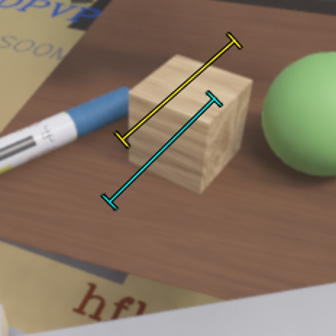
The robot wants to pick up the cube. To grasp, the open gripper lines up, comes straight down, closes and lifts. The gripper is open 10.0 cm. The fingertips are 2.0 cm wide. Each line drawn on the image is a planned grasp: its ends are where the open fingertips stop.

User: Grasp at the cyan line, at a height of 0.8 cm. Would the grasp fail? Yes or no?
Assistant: No
